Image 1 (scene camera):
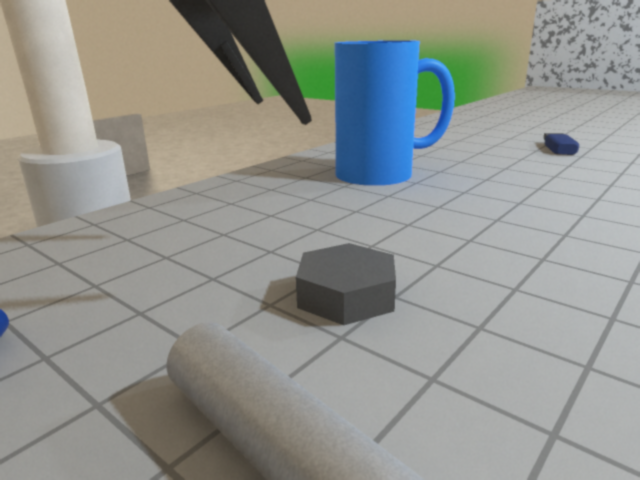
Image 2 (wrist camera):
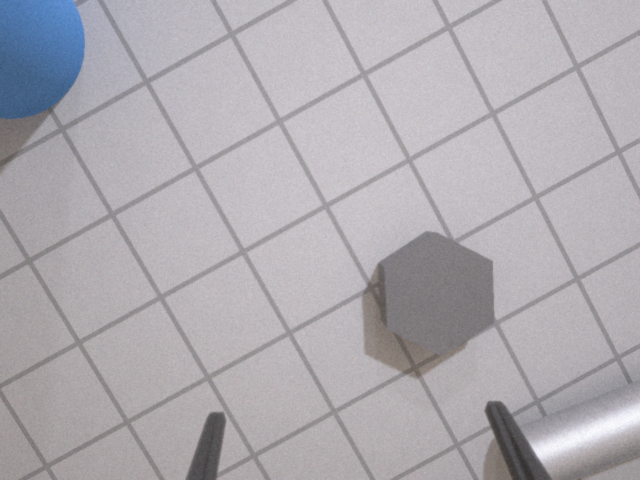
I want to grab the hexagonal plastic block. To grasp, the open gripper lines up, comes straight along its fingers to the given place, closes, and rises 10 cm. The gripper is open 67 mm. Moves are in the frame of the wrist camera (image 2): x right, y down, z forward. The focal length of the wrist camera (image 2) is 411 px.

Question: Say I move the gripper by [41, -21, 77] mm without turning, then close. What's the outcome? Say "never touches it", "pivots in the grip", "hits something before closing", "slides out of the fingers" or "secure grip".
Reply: secure grip
